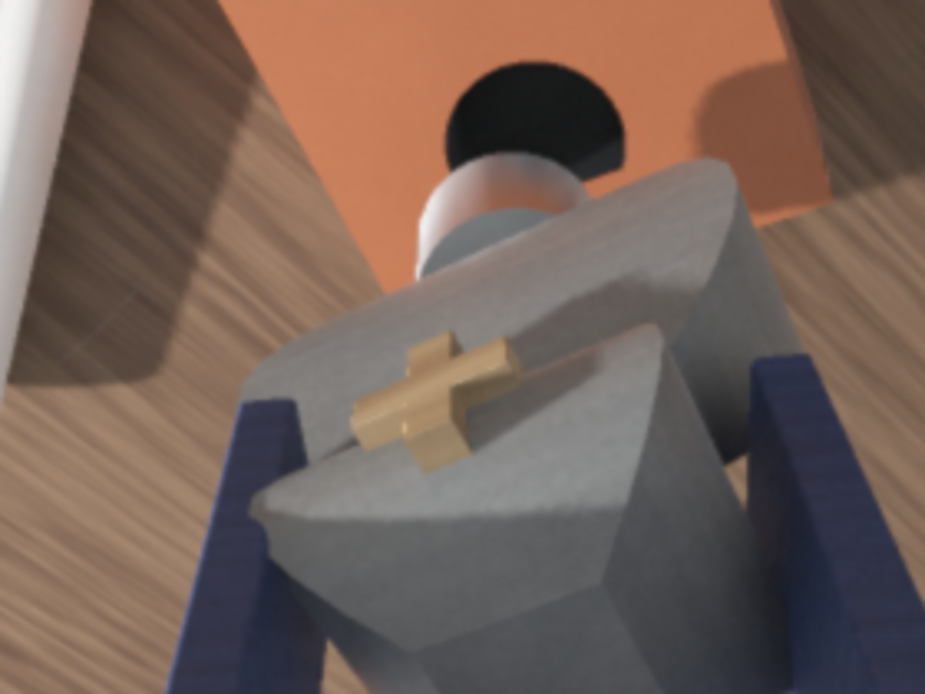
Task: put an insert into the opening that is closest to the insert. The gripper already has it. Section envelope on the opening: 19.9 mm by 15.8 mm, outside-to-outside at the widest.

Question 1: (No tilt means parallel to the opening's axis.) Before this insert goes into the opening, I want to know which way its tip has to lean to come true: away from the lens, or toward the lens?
Toward the lens
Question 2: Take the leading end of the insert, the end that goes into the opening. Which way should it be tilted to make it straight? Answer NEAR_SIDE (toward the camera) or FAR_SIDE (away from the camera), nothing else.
NEAR_SIDE
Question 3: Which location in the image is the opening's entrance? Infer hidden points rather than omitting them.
[534, 148]
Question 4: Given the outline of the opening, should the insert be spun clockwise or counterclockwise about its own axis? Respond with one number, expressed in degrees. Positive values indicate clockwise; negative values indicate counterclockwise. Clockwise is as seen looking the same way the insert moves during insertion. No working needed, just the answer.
2
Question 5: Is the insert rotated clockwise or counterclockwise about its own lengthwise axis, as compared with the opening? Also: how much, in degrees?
Counterclockwise, 2°
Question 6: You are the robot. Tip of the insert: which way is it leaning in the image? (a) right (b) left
b
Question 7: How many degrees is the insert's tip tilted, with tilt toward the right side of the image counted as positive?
-6°
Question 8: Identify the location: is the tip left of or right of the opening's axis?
Left
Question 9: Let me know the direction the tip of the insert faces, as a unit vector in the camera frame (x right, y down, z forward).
[0.01, -0.57, 0.82]
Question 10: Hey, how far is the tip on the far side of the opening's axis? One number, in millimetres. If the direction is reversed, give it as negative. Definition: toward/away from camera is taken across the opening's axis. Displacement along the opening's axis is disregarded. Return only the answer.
4.8
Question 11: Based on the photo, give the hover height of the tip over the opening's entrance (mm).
11.1 mm
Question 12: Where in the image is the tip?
[509, 236]
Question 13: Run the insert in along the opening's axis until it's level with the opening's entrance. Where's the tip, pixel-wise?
[518, 185]
